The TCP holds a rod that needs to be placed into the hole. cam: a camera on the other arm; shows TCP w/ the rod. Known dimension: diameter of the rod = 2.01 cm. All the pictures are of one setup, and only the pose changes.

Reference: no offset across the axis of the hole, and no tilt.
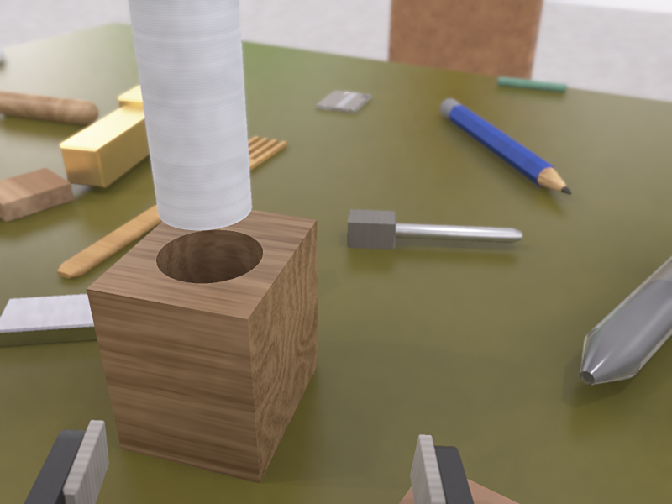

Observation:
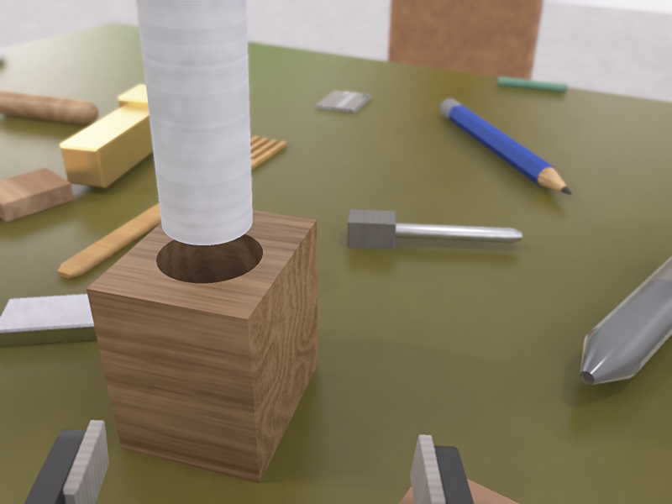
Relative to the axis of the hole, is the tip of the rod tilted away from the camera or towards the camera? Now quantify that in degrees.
3° away

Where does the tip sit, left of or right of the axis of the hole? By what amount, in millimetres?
0.2 mm right

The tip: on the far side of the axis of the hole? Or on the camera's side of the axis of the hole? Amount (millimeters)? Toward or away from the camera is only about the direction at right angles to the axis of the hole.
2.7 mm to the far side
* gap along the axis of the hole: 7.2 mm

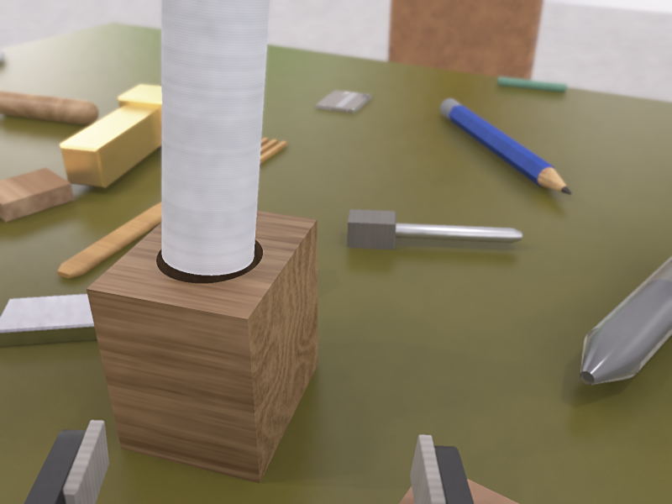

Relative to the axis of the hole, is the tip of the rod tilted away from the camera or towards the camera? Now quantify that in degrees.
4° towards

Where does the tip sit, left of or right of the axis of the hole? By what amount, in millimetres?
0.4 mm left

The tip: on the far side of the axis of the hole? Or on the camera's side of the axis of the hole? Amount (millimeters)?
2.3 mm to the camera's side
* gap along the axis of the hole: 1.5 mm

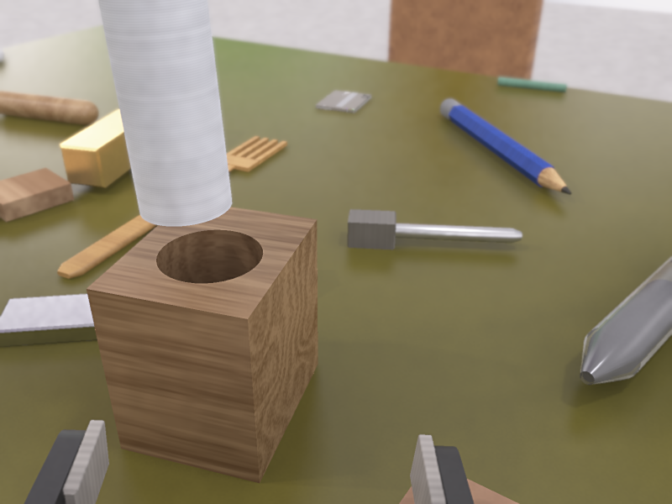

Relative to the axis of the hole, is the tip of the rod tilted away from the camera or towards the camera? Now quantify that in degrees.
2° towards

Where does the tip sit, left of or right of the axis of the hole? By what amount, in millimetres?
4.0 mm left

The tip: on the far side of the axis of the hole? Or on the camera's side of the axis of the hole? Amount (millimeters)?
3.1 mm to the far side
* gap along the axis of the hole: 11.3 mm

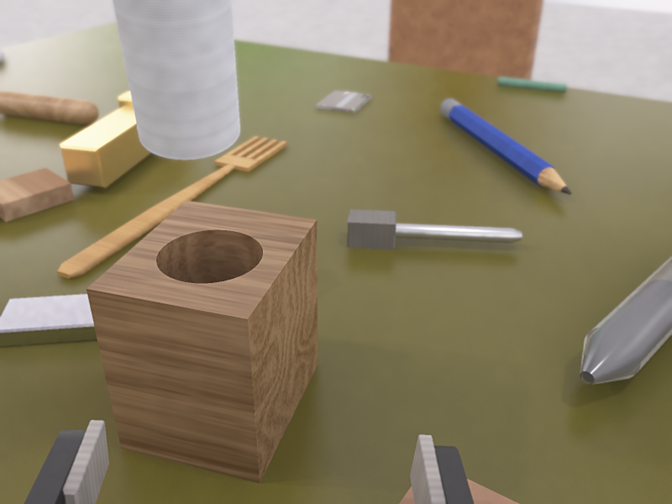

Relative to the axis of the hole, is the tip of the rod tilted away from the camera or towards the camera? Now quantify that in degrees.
13° away

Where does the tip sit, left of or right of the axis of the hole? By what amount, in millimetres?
1.5 mm left

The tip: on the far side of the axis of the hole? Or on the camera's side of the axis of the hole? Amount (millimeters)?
1.8 mm to the camera's side
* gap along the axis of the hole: 30.2 mm

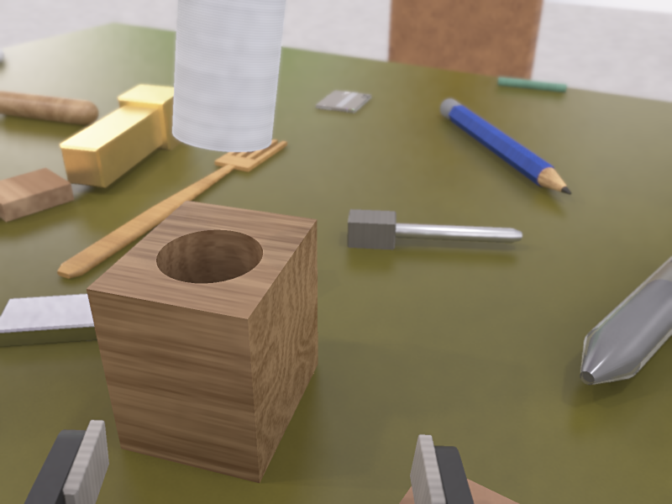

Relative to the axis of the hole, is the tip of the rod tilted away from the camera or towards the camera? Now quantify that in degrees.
4° towards

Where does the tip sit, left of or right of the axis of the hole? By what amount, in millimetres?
4.9 mm right

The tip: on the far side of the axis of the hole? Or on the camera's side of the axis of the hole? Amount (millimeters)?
1.1 mm to the camera's side
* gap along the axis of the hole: 28.3 mm

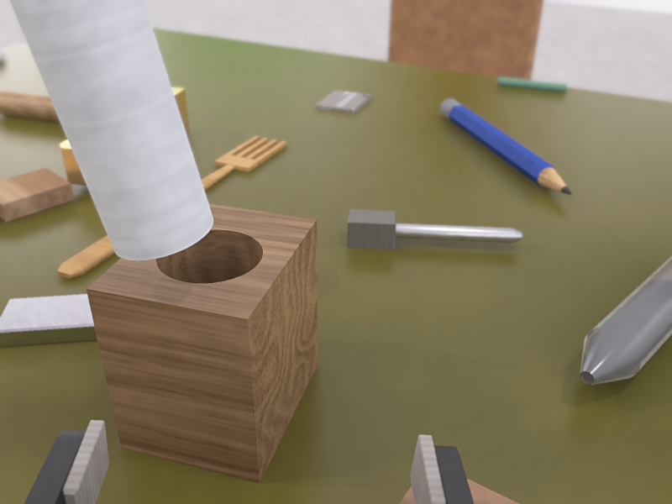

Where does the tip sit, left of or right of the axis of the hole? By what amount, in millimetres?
8.9 mm left

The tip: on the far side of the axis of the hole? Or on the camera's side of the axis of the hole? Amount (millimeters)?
12.3 mm to the camera's side
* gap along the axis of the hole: 13.3 mm

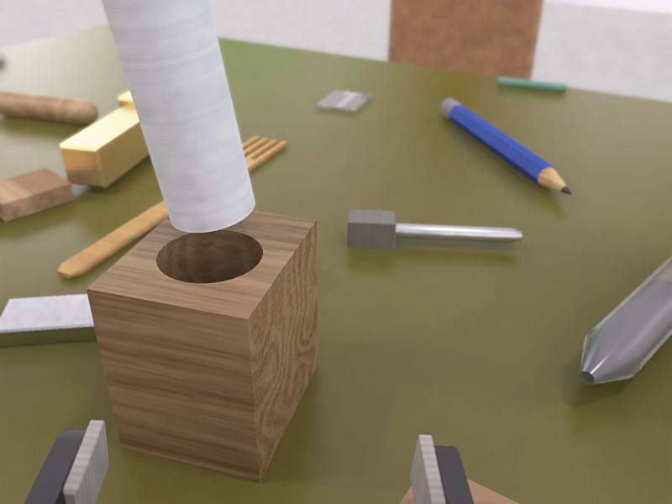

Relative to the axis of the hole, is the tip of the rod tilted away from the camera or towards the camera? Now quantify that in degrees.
1° away

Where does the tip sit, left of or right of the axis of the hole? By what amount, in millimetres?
1.6 mm right

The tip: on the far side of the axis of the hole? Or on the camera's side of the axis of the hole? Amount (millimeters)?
9.9 mm to the far side
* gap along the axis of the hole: 6.3 mm
